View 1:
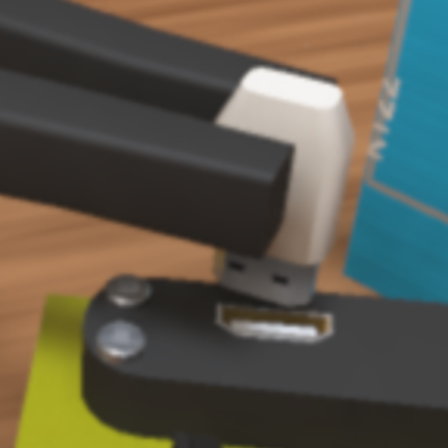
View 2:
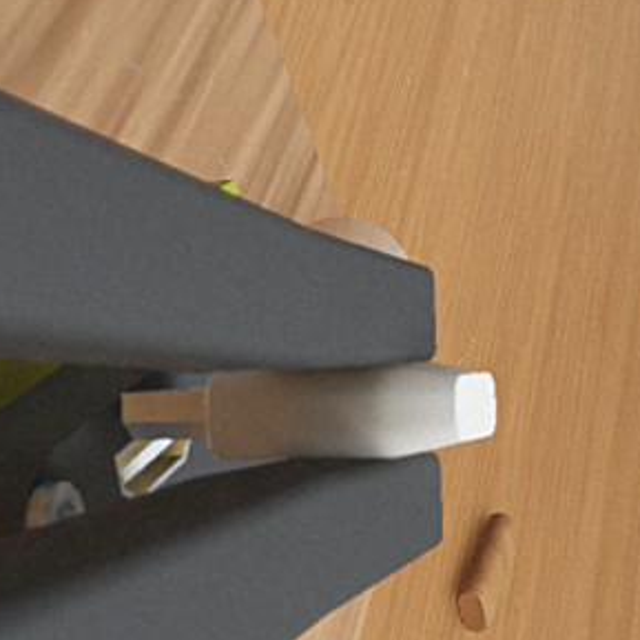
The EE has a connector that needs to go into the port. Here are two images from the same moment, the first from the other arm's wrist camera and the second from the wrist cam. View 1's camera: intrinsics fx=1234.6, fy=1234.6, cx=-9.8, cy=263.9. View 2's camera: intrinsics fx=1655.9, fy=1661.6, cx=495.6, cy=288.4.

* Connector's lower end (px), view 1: [260, 287]
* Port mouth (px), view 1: [274, 323]
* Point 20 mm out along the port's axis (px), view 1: [294, 206]
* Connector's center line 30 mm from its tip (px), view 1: [289, 103]
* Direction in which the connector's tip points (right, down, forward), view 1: [0.02, 0.77, 0.64]
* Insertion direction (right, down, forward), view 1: [0.02, 0.77, 0.64]
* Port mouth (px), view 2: [157, 453]
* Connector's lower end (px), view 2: [157, 414]
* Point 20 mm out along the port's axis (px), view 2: [346, 449]
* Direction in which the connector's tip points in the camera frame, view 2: [-0.96, 0.04, 0.28]
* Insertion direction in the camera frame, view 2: [-0.96, 0.04, 0.28]
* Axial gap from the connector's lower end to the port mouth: 2.1 mm
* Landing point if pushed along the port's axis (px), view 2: [137, 414]
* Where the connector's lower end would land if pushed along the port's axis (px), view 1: [258, 298]
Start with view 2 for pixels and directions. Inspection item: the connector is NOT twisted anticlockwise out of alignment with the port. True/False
True
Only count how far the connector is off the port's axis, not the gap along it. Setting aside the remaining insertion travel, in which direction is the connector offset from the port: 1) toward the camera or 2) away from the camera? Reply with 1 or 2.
1
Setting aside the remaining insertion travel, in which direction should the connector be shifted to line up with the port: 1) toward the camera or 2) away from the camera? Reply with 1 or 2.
2
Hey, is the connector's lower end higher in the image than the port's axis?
Yes
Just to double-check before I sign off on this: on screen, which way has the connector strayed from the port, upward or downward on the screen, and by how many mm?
Upward, 3.8 mm
